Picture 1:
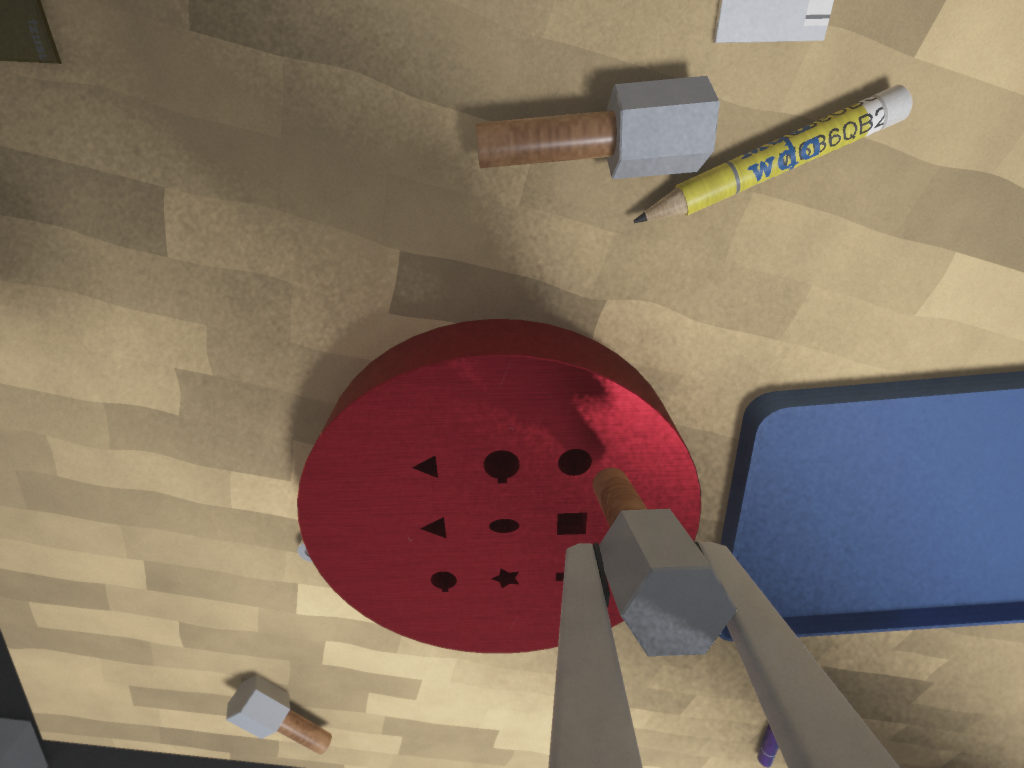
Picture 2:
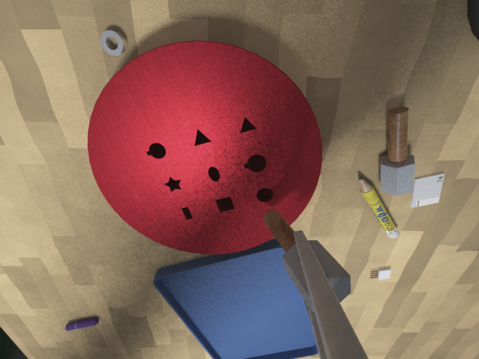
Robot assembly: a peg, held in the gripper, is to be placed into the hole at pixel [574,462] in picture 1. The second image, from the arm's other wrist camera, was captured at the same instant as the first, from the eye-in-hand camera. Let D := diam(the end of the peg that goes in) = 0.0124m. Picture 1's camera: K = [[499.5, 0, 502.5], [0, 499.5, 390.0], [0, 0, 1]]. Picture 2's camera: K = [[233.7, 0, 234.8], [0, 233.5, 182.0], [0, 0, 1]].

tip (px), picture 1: [610, 484]
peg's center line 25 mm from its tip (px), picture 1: [628, 518]
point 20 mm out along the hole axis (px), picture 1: [582, 499]
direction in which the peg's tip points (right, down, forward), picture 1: [-0.01, -0.23, 0.97]
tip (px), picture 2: [271, 216]
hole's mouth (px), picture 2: [264, 195]
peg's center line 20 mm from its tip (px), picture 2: [284, 233]
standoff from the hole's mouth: 13.7 mm
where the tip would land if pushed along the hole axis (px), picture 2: [268, 205]
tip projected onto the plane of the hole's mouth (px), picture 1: [603, 459]

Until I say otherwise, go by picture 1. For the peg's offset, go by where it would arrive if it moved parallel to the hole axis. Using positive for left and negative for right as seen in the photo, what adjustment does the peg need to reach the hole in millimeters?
+10.3 mm

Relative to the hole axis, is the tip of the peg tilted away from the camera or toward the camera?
away

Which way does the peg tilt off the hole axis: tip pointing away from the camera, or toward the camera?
away
